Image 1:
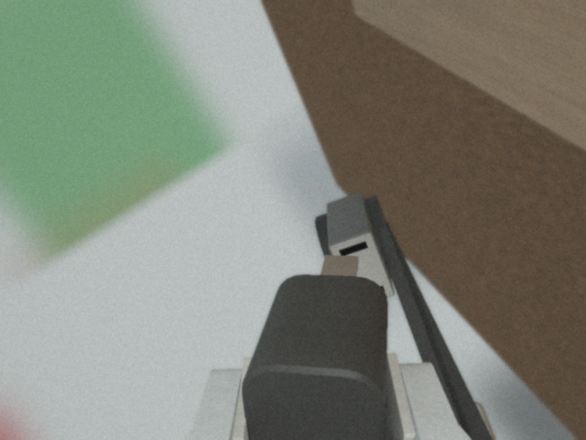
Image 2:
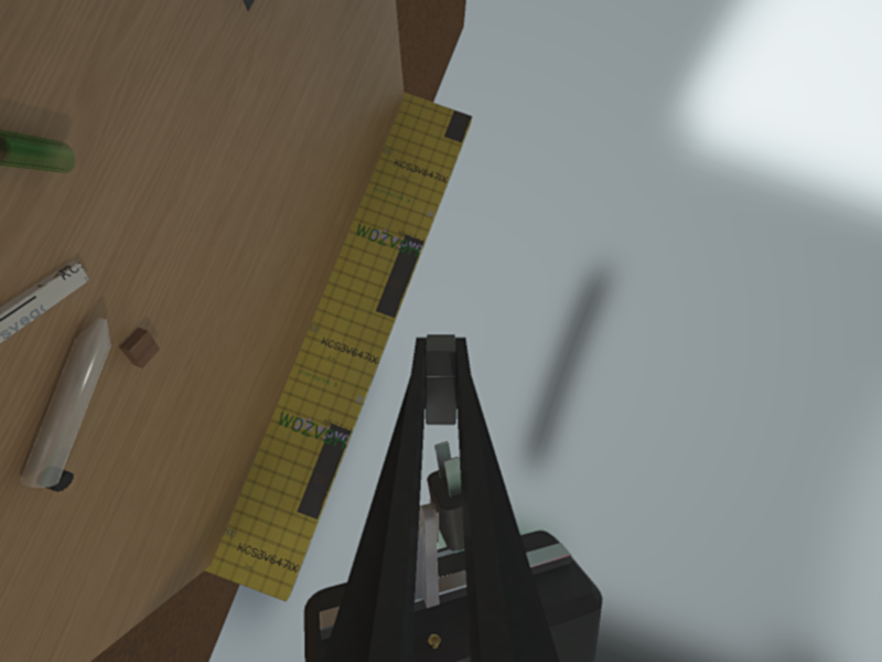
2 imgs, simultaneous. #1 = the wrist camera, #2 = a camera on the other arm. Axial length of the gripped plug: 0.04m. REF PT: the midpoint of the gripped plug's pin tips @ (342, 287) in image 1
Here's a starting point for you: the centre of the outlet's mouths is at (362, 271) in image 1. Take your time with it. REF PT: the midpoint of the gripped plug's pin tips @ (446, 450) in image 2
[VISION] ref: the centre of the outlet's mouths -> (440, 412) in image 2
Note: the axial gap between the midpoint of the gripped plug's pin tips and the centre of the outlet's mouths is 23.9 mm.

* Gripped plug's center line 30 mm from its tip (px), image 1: (323, 397)
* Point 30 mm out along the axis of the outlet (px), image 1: (375, 346)
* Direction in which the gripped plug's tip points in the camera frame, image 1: [0.18, -0.43, 0.89]
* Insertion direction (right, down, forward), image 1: [0.04, -0.39, 0.92]
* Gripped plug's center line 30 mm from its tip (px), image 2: (455, 508)
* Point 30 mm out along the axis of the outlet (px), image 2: (440, 480)
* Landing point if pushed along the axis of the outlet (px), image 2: (446, 399)
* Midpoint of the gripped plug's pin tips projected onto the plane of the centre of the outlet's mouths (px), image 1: (337, 235)
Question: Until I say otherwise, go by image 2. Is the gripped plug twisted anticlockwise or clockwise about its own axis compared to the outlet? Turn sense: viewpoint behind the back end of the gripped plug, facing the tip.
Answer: Clockwise
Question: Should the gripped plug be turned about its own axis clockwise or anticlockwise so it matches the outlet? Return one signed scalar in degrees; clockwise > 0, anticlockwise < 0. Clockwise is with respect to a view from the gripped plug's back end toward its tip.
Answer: -19
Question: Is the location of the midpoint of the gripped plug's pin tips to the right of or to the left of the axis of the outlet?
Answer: Right
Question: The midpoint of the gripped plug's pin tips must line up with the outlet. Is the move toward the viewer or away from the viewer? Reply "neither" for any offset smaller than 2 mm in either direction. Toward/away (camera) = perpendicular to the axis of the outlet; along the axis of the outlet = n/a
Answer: Toward
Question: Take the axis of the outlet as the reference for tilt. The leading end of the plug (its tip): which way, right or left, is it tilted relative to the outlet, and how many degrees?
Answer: Left, 8°
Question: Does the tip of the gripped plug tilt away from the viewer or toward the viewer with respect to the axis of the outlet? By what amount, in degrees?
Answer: Toward, 1°
